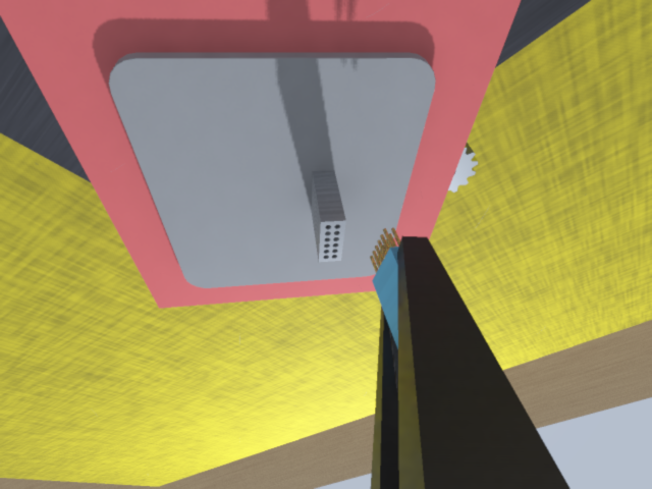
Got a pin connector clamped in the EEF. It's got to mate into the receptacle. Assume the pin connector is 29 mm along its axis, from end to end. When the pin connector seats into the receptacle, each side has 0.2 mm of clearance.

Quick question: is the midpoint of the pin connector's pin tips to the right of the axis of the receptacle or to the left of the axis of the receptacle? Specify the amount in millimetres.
13.8 mm right
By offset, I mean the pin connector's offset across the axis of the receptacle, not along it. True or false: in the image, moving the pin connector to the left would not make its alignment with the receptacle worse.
True
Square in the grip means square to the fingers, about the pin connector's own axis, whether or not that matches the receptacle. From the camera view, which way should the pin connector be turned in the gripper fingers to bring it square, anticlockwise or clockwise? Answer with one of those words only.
anticlockwise
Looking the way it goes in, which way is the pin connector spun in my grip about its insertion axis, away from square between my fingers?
Clockwise
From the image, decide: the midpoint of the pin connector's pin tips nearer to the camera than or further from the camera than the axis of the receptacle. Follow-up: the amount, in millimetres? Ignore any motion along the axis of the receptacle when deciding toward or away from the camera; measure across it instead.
3.8 mm further
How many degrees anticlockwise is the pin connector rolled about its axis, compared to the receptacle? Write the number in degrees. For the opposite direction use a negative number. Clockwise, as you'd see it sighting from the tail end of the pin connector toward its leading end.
-7.4
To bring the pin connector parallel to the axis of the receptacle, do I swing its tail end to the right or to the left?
left
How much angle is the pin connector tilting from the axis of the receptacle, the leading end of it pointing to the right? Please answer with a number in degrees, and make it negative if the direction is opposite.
-6.0
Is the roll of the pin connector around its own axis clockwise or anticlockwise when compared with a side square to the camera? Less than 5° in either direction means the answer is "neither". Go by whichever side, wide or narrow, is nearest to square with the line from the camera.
clockwise
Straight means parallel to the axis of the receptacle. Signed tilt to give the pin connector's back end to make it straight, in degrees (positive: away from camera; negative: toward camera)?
-7.8°
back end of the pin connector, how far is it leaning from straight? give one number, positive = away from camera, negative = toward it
+7.8°
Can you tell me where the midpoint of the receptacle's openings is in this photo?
(331, 242)
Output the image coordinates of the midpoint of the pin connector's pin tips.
(381, 243)
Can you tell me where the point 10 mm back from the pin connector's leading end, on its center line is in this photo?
(393, 272)
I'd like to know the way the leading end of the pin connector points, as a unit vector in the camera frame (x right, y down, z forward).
[-0.25, -0.79, 0.55]
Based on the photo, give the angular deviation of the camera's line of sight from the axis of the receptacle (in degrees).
48.9
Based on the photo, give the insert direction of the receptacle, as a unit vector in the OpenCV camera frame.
[-0.13, -0.74, 0.66]
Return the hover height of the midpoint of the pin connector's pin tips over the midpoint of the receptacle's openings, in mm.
1.4
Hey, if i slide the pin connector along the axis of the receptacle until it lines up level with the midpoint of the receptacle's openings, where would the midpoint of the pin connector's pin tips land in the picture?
(380, 239)
